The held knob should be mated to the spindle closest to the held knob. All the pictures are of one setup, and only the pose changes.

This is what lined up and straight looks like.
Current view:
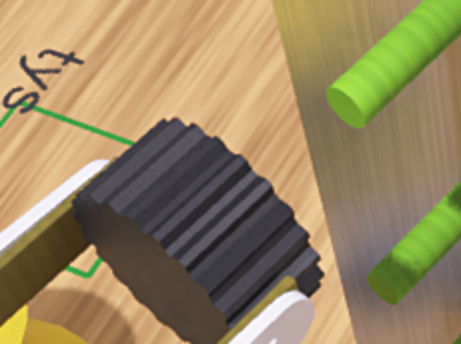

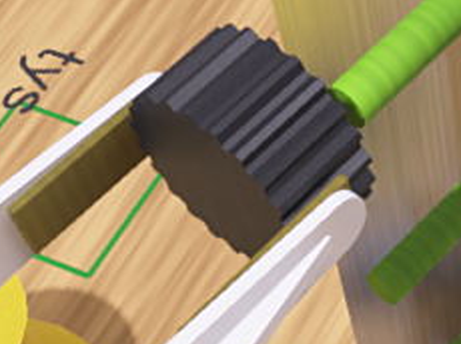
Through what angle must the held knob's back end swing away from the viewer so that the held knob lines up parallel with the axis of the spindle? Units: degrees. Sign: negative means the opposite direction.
0
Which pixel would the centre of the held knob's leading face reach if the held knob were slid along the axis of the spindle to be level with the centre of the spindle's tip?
(325, 84)

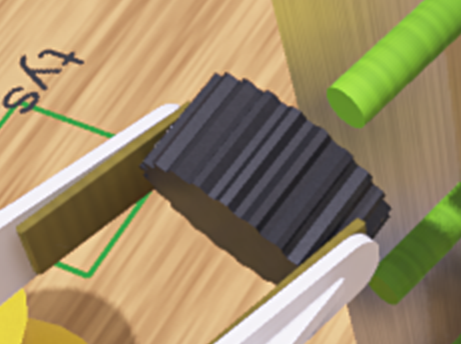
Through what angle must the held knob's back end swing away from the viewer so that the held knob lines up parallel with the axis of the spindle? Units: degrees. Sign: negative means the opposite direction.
-8
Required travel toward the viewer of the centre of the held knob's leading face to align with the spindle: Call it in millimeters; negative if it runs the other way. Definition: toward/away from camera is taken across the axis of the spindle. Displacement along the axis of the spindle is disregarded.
-1.4
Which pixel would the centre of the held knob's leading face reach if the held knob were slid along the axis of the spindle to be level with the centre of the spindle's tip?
(348, 105)

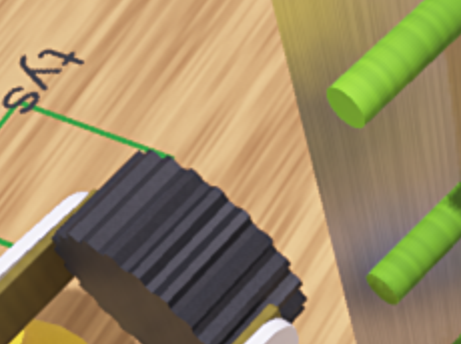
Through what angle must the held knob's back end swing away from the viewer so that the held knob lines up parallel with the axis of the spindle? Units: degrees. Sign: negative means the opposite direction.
-1
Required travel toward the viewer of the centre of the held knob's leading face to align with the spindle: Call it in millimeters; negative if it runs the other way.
2.1
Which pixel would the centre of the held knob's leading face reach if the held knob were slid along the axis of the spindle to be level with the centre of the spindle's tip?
(345, 116)

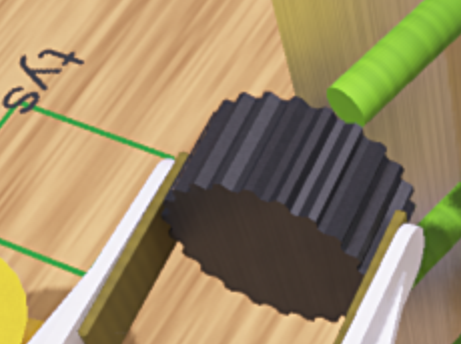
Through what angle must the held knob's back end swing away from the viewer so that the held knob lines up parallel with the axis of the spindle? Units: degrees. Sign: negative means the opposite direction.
10
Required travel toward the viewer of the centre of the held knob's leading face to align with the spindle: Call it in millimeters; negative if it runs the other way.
-0.4
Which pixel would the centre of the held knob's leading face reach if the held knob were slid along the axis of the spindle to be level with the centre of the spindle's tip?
(360, 122)
